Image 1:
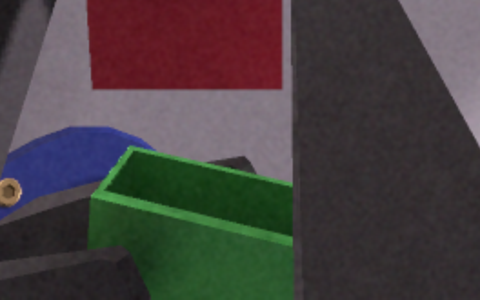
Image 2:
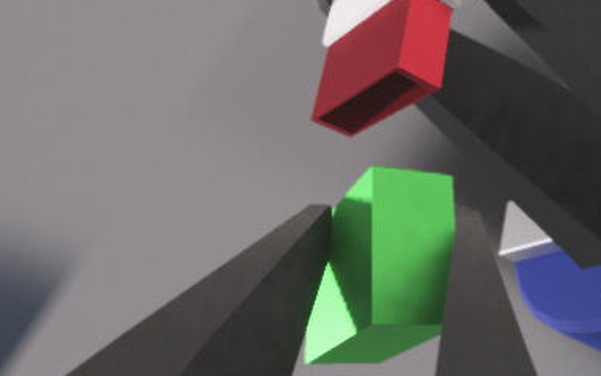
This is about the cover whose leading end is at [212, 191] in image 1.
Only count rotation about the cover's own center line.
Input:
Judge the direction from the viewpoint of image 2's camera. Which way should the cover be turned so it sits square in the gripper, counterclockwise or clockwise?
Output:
counterclockwise
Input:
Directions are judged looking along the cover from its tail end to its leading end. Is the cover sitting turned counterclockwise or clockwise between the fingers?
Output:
clockwise
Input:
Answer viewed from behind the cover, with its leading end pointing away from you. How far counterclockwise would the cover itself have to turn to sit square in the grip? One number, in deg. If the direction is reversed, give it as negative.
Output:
27
